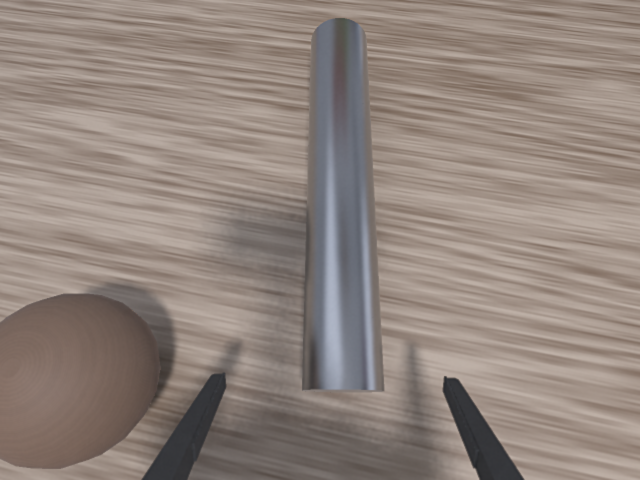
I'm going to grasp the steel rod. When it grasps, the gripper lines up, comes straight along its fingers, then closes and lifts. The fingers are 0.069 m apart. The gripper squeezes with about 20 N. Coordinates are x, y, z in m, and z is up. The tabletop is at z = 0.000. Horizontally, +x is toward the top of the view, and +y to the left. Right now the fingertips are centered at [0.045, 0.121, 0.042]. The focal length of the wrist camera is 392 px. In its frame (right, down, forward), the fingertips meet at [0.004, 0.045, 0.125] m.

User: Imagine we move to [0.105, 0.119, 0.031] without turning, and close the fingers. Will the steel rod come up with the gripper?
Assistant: No.

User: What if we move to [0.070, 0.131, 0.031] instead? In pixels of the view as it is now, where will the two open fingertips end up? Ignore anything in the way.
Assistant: [214, 309] and [400, 311]

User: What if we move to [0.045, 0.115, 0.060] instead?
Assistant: [231, 374] and [483, 379]

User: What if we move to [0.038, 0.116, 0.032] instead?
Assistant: [246, 403] and [453, 407]
